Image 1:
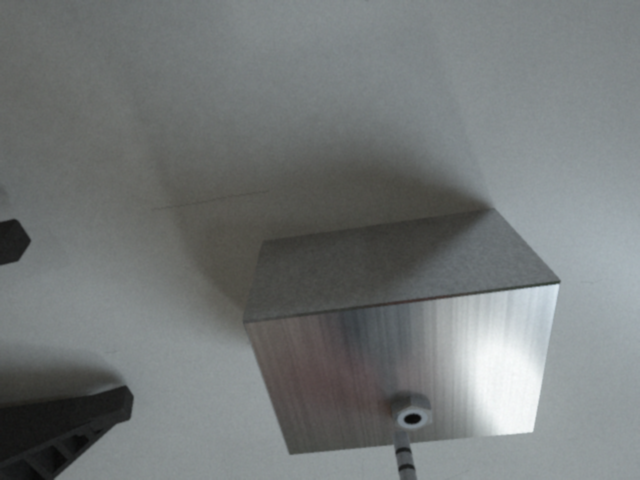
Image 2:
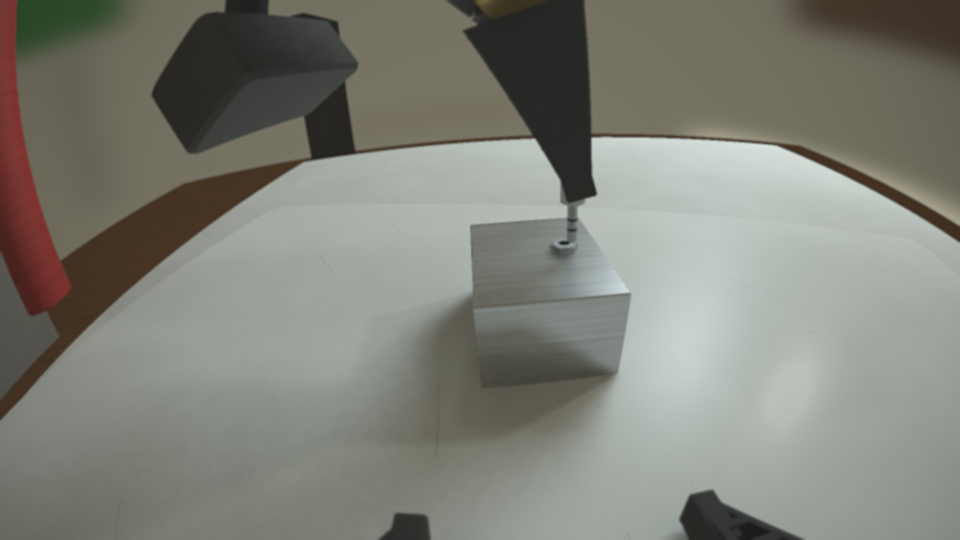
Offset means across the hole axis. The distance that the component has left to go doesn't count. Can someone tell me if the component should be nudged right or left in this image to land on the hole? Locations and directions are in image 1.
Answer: It should be nudged right.

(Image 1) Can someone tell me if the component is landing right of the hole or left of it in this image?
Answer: It's landing left of it.

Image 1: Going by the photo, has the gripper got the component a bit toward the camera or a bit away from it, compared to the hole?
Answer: A bit away from the camera, 1.6 mm.
